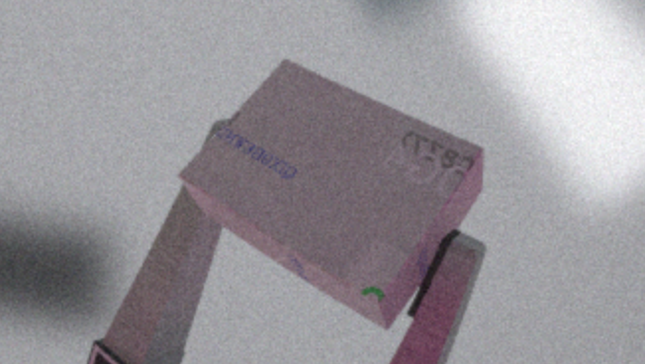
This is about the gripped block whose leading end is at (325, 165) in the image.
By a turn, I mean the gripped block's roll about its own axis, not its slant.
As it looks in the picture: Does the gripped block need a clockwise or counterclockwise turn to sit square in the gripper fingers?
Counterclockwise
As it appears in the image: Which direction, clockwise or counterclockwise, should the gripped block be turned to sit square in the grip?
Counterclockwise
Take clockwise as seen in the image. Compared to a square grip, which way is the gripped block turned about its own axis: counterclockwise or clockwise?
Clockwise
